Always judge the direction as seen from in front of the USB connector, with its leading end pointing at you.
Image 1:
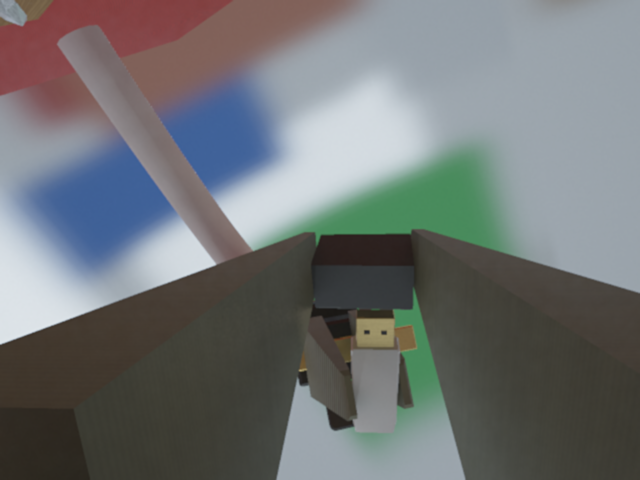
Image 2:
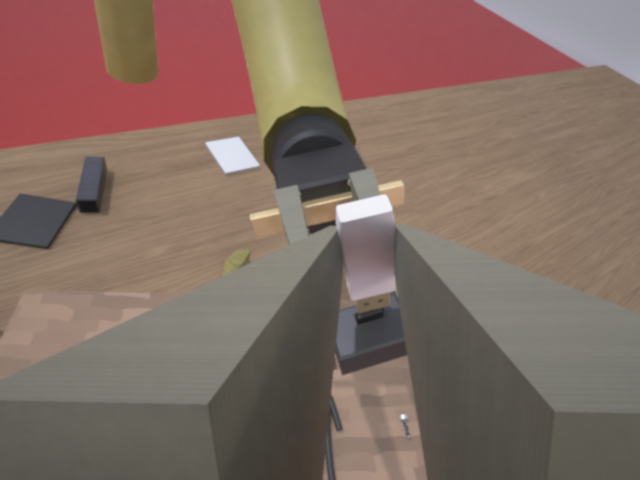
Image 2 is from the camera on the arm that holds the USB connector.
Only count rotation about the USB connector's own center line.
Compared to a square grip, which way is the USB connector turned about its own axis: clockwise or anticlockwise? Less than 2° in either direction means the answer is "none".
Clockwise

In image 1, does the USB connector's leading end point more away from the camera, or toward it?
Toward
